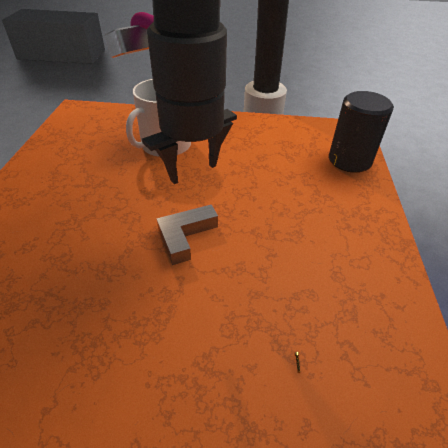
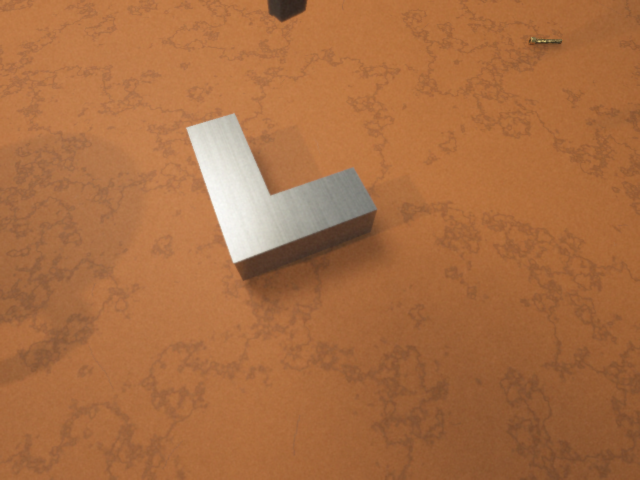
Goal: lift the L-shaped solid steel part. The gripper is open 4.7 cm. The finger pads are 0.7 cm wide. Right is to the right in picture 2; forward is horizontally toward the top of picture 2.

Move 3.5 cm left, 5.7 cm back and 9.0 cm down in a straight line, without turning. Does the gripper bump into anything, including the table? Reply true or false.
false
